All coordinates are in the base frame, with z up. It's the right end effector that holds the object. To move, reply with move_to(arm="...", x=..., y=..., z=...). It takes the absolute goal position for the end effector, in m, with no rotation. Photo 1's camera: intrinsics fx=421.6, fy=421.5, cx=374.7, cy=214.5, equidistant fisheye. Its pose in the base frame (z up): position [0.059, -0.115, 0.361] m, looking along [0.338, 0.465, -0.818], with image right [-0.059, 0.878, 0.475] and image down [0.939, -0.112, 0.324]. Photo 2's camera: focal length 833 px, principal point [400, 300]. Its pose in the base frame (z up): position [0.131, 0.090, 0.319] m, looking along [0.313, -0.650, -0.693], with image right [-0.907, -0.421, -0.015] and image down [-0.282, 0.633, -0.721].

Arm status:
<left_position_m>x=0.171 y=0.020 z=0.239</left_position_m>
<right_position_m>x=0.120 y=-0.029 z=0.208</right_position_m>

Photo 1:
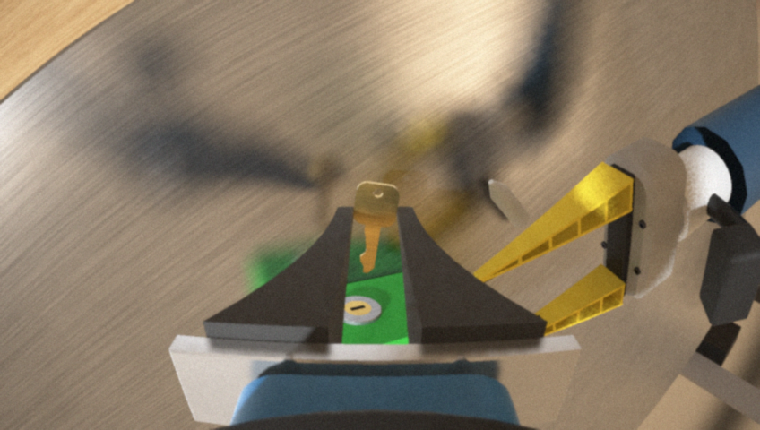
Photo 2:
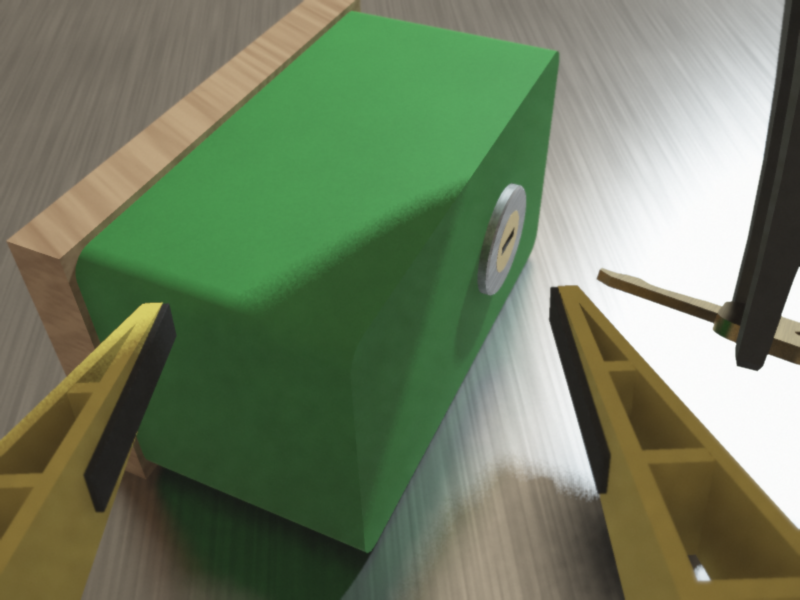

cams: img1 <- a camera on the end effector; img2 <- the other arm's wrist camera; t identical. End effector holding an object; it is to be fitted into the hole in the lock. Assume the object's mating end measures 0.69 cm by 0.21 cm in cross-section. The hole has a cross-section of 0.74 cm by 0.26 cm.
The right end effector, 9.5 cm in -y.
move_to(arm="right", x=0.120, y=-0.124, z=0.208)
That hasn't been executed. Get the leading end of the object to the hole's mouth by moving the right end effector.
move_to(arm="right", x=0.139, y=-0.032, z=0.207)
